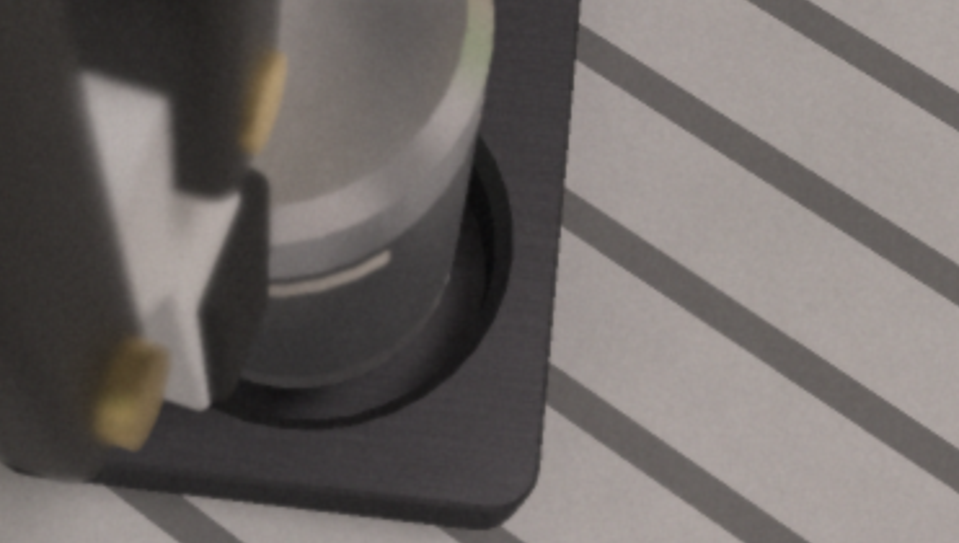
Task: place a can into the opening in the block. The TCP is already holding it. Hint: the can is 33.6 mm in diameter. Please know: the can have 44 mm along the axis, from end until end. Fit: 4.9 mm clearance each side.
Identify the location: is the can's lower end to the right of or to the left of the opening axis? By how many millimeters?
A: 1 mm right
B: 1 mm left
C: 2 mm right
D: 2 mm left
B
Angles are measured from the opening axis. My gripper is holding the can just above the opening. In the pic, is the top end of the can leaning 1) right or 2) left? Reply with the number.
2
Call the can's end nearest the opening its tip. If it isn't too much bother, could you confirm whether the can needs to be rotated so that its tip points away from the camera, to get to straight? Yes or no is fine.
No
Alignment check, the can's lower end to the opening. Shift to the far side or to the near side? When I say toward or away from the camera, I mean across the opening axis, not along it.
Far side
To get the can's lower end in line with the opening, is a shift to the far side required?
Yes
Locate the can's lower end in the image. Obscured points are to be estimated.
(301, 245)
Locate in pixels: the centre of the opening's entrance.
(308, 233)
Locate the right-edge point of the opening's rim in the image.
(497, 230)
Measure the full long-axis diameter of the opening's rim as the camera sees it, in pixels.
376
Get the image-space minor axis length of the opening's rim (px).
347
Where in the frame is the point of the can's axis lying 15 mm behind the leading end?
(291, 187)
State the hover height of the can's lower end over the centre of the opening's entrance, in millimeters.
4
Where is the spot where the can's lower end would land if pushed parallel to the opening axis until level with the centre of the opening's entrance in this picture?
(301, 260)
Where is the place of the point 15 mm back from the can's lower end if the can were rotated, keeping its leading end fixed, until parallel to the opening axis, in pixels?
(300, 178)
